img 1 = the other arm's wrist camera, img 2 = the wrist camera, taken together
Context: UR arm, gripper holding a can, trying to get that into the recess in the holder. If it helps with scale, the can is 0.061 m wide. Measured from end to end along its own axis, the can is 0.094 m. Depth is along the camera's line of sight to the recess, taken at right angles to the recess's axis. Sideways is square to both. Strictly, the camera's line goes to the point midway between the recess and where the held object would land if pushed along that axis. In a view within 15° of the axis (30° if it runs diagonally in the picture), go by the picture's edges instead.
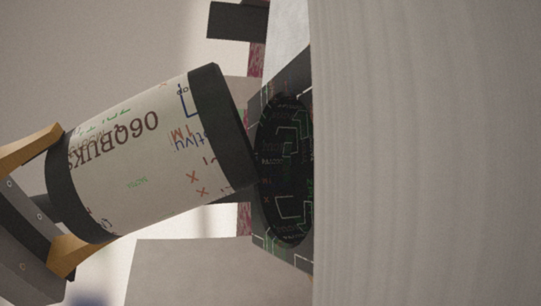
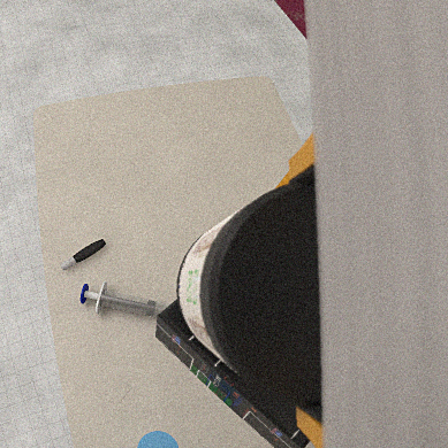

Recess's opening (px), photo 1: (277, 170)
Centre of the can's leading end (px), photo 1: (239, 120)
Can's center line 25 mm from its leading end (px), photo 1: (191, 140)
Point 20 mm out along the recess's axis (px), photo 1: (233, 171)
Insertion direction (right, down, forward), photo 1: [0.92, 0.01, 0.39]
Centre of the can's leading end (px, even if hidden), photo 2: (244, 289)
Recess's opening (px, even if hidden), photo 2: (292, 322)
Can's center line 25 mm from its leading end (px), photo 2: (259, 289)
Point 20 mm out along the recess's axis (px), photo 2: (305, 304)
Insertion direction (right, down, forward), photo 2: [-0.23, 0.49, 0.84]
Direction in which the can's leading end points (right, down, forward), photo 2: [-0.26, 0.02, 0.97]
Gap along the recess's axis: 13.6 mm
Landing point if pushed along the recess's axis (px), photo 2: (238, 302)
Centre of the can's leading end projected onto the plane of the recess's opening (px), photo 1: (266, 121)
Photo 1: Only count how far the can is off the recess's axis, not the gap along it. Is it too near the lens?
No
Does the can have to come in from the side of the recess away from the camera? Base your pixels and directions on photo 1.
Yes
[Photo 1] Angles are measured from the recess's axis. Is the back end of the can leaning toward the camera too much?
No
